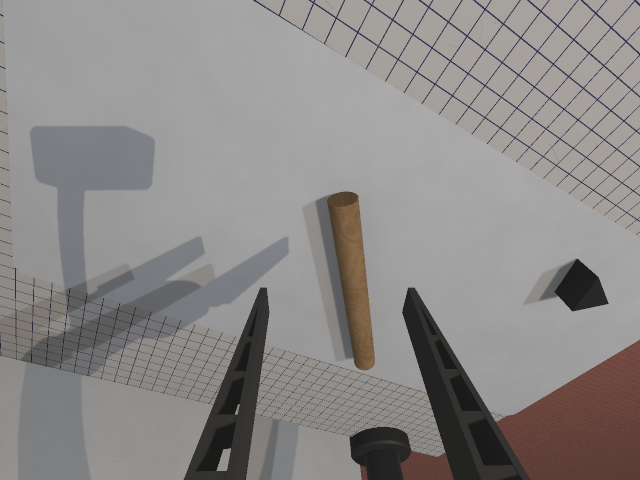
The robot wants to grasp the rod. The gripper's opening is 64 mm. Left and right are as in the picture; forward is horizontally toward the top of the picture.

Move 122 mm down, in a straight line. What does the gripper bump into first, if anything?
The table
